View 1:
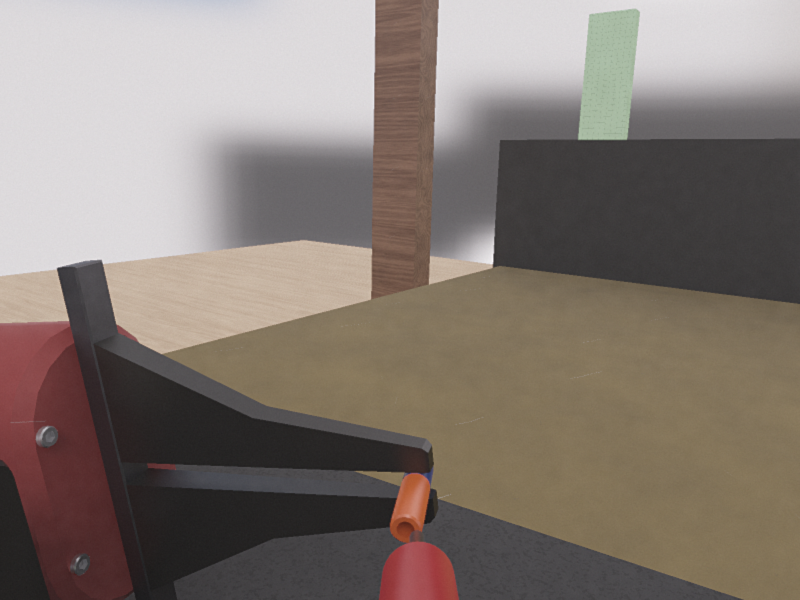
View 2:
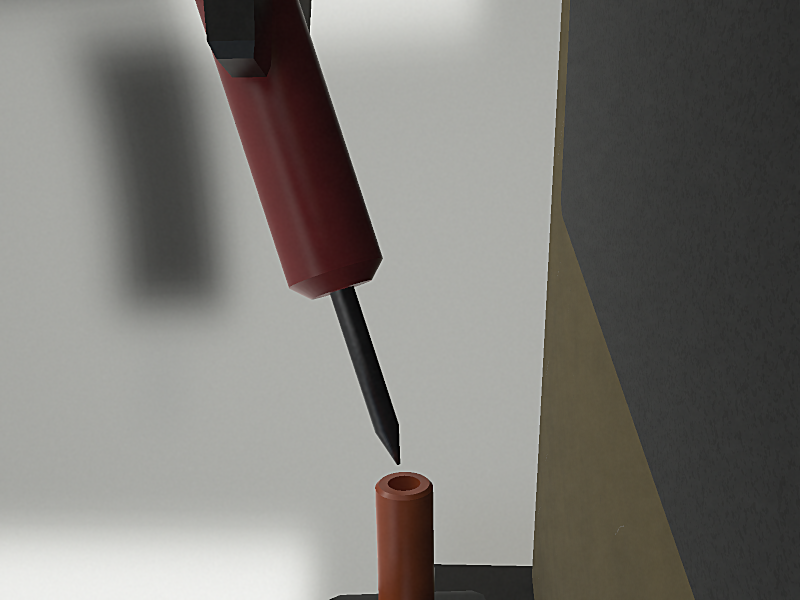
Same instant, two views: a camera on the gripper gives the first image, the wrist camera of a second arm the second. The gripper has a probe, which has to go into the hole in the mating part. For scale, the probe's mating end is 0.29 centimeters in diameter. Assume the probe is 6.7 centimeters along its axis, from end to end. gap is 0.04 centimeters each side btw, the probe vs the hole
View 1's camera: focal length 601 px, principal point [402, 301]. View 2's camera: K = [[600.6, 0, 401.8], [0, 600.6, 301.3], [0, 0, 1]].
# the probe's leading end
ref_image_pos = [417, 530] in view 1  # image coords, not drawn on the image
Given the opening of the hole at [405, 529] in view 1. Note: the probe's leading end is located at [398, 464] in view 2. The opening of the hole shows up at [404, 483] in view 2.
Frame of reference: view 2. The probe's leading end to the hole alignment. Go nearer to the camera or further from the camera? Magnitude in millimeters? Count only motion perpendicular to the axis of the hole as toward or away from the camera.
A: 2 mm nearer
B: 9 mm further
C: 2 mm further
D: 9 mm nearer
A
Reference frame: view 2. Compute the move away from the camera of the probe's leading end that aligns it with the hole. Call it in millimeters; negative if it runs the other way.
-2
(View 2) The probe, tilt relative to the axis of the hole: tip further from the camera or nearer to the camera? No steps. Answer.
nearer
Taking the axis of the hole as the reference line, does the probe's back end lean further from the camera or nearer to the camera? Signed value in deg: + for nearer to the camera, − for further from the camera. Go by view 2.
-9
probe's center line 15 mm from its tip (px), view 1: [417, 559]
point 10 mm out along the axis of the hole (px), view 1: [397, 563]
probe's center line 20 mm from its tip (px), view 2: [344, 299]
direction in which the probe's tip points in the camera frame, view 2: [0.31, 0.95, 0.00]
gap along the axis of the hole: 1 mm
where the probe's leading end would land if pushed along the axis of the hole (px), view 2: [398, 473]
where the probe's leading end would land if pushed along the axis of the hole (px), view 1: [417, 527]
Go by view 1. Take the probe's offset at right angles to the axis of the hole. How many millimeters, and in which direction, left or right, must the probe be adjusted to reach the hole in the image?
2 mm, left
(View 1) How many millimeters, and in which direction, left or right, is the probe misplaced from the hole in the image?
2 mm, right
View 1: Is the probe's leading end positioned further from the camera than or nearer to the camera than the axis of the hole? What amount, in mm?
1 mm nearer
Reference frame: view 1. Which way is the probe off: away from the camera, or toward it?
toward
